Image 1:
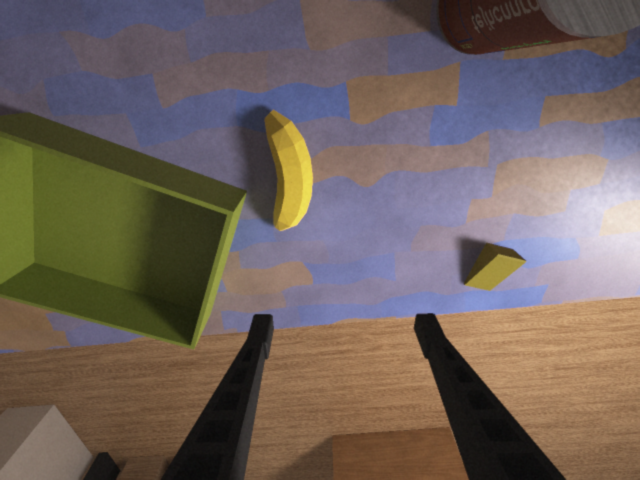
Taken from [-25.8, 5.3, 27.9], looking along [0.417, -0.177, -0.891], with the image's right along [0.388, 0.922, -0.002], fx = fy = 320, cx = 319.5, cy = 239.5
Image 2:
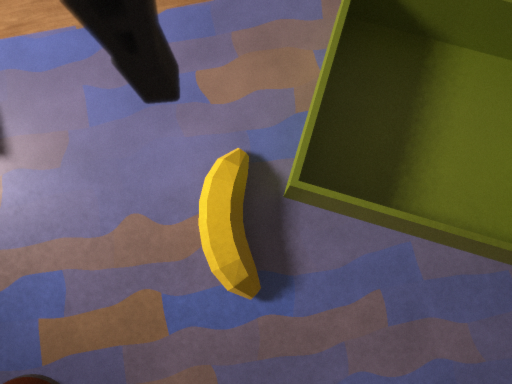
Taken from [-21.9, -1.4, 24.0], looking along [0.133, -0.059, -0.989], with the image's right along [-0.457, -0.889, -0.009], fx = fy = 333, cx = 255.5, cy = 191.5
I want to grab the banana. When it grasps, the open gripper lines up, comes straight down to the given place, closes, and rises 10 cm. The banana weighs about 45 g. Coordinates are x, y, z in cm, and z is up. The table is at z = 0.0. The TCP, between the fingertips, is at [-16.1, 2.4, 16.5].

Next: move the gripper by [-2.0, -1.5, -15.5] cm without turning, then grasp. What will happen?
It's held firmly, and lifts cleanly.

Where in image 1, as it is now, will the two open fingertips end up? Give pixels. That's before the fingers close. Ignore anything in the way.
[271, 190] and [345, 190]

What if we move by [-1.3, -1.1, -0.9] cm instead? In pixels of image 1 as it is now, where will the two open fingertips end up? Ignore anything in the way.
[243, 297] and [380, 296]

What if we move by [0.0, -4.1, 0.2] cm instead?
[197, 349] and [332, 349]

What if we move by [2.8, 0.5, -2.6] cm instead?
[310, 323] and [424, 322]

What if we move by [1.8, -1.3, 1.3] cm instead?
[262, 378] and [405, 377]
